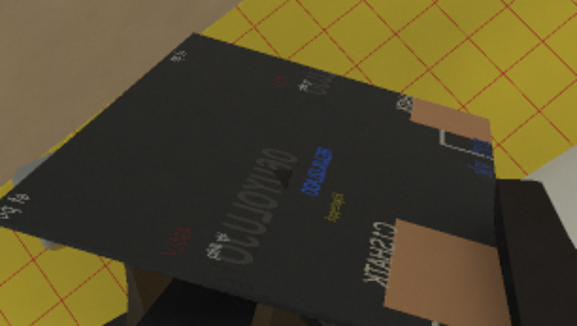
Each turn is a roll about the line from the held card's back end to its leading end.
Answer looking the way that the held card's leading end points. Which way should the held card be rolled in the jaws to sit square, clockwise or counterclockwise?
Counterclockwise
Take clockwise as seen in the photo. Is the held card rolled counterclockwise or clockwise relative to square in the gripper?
Clockwise
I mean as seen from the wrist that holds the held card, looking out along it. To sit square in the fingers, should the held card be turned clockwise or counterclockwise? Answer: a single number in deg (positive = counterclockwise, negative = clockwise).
14
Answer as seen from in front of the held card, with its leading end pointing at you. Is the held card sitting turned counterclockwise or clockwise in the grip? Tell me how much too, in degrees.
Counterclockwise, 14°
